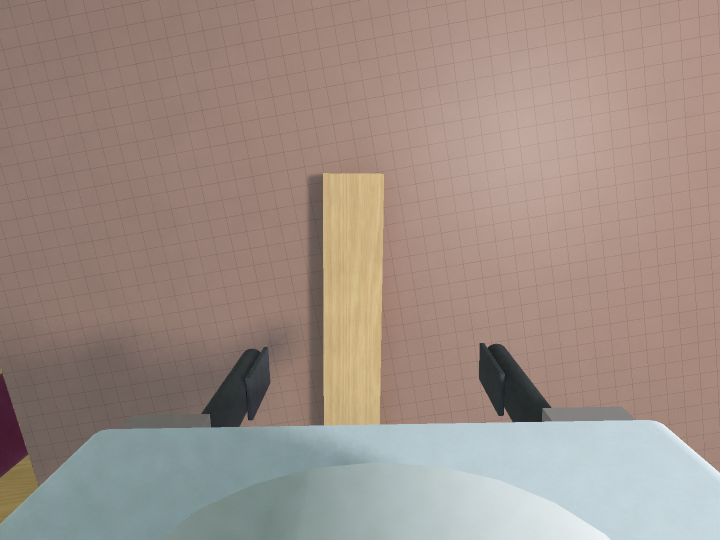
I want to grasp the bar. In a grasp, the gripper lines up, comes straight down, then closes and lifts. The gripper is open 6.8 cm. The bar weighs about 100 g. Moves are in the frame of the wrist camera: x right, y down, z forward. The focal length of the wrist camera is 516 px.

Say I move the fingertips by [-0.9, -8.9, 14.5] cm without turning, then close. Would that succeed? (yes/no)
yes

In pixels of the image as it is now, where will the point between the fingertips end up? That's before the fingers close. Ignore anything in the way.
[352, 173]

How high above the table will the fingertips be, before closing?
1.3 cm

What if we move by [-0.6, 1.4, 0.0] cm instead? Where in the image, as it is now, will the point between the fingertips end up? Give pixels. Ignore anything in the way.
[353, 406]

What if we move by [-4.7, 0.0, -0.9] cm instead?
[221, 368]

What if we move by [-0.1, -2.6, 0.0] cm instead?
[369, 283]

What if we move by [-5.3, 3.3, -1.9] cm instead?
[192, 487]

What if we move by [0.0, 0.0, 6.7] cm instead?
[369, 336]

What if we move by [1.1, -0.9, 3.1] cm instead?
[400, 325]

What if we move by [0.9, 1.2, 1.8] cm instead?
[397, 388]

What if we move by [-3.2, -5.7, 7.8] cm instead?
[302, 213]
